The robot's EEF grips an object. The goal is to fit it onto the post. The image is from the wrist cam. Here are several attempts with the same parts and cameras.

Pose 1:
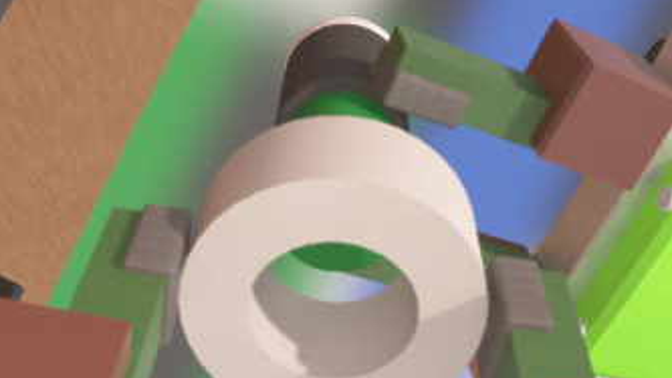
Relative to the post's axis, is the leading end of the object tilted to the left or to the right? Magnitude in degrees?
0°
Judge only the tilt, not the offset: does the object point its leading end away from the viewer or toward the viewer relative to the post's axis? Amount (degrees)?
0°
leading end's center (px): (336, 240)
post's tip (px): (337, 220)
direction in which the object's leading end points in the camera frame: [0.07, -0.46, 0.89]

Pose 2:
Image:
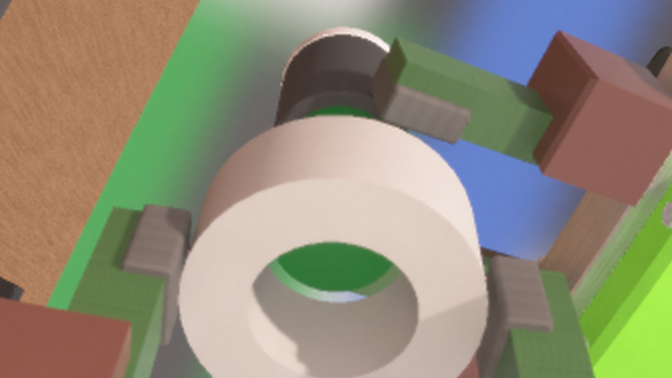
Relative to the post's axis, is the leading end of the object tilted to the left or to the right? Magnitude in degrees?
0°
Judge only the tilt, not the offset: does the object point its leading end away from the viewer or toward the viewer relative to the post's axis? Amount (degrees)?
0°
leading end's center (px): (336, 240)
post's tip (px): (335, 239)
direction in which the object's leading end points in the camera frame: [0.07, -0.46, 0.89]

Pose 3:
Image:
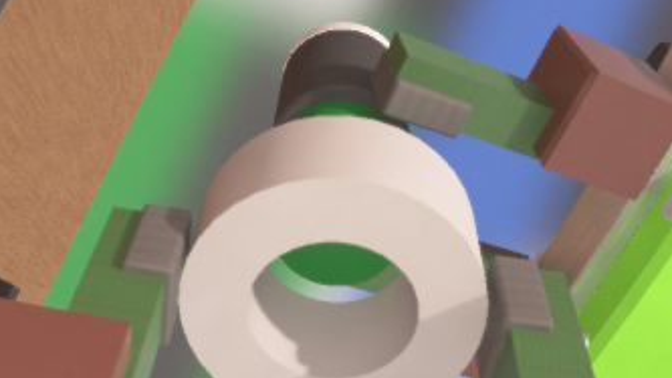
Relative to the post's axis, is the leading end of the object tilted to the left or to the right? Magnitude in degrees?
0°
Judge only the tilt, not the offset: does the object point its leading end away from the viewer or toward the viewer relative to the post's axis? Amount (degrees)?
0°
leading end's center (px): (336, 240)
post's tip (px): (337, 233)
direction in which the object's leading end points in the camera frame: [0.07, -0.46, 0.89]

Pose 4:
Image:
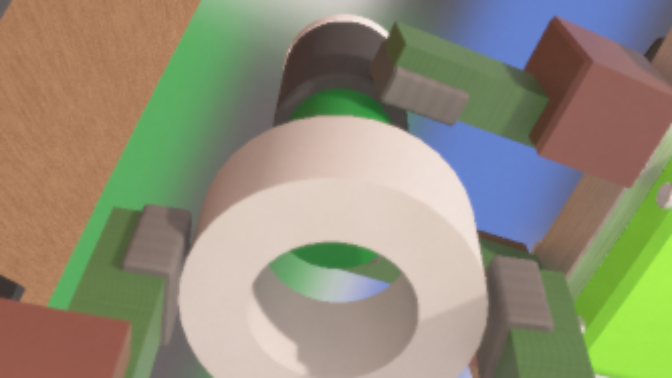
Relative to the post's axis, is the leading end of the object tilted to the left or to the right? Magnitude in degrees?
0°
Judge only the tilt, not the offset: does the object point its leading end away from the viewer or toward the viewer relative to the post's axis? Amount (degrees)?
0°
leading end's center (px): (336, 240)
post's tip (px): (336, 216)
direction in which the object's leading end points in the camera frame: [0.08, -0.46, 0.89]

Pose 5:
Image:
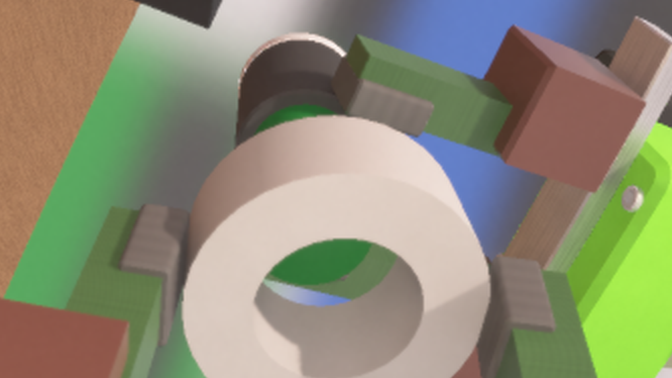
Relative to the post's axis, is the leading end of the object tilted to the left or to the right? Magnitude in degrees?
left, 2°
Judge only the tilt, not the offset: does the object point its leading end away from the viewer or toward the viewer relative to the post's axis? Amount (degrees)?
toward, 1°
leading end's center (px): (325, 242)
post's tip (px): (310, 231)
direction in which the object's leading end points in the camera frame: [-0.06, -0.42, 0.90]

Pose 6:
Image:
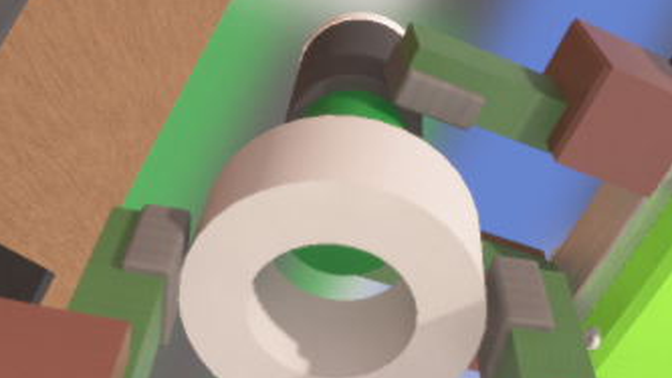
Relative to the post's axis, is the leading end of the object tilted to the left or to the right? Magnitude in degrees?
0°
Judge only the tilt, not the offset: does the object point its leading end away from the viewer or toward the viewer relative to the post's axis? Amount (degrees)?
toward, 1°
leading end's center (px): (341, 239)
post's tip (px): (343, 222)
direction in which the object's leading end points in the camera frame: [0.12, -0.47, 0.87]
